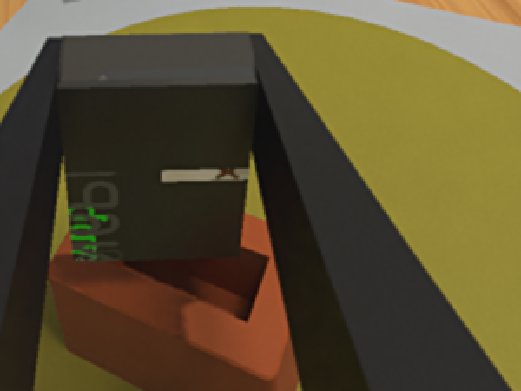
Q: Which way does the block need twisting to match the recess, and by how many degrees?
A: Clockwise, 28°

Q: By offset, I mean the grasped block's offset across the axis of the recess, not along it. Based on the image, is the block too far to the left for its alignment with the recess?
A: Yes

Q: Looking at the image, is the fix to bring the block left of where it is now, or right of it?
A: The fix is to bring it right.

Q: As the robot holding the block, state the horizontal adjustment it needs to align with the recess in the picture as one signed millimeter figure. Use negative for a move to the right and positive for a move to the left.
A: -3.5 mm

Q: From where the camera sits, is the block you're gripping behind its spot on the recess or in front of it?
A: In front

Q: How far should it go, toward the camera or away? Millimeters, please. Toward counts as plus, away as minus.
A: -1.8 mm

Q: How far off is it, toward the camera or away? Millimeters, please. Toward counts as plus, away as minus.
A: +1.8 mm

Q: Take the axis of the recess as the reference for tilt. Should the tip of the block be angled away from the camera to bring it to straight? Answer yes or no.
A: no

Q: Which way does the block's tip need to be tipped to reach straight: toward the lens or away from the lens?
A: Toward the lens, by 6°.

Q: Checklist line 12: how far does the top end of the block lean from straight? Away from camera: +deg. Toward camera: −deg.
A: -6°

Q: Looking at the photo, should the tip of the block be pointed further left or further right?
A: It should be pointed further right.

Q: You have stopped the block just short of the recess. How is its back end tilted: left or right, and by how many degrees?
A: Right, 5°
